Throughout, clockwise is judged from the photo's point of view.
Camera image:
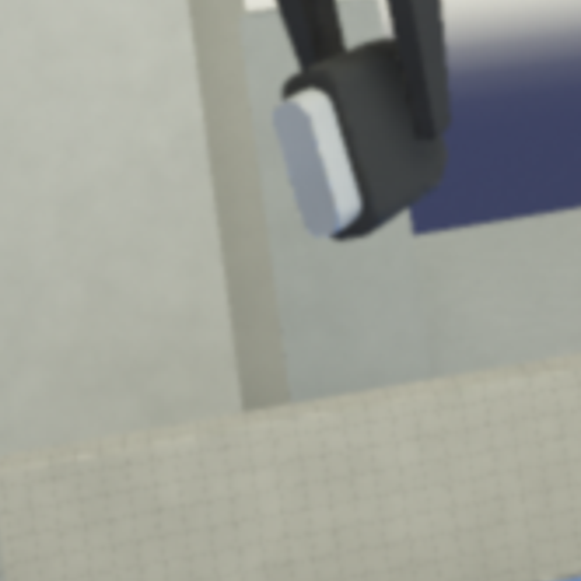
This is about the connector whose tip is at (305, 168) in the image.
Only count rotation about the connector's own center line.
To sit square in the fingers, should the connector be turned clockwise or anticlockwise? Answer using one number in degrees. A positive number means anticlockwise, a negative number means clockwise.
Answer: -7.5

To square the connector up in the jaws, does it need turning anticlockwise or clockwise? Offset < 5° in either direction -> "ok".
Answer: clockwise
